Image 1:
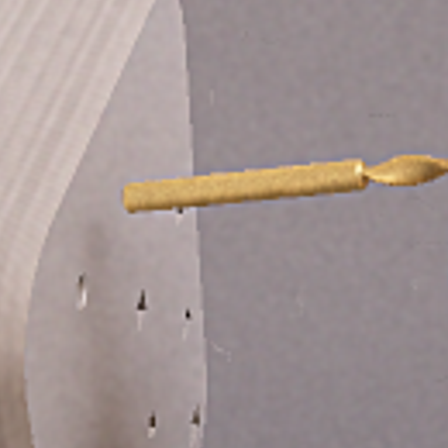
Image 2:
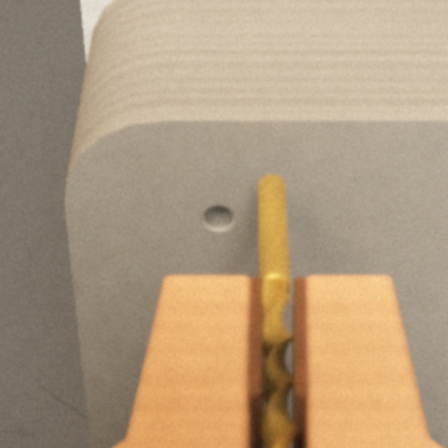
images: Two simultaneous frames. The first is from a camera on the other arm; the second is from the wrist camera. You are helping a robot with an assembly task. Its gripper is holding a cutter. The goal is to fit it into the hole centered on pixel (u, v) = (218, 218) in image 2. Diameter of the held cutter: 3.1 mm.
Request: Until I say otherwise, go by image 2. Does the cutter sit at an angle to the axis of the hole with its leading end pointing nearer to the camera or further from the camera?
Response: further
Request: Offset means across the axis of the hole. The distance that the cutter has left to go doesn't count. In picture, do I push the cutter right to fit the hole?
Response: No
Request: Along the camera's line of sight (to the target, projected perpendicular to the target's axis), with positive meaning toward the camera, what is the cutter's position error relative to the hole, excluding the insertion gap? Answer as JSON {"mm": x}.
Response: {"mm": 8}
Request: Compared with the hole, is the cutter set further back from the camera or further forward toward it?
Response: Further forward
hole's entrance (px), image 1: (81, 292)
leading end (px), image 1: (126, 198)
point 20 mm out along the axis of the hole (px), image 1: (269, 317)
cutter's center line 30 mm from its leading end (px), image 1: (411, 170)
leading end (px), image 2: (271, 185)
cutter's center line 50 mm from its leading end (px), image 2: (279, 424)
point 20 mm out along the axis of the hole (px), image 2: (213, 334)
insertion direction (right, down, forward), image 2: [0.00, -0.62, 0.78]
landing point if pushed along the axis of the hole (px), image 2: (271, 165)
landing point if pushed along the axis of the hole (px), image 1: (92, 194)
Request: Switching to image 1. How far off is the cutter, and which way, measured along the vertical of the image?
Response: 10 mm toward the top
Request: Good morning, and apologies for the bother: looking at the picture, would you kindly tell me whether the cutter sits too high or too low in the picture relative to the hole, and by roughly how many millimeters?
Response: Too high, by 10 mm
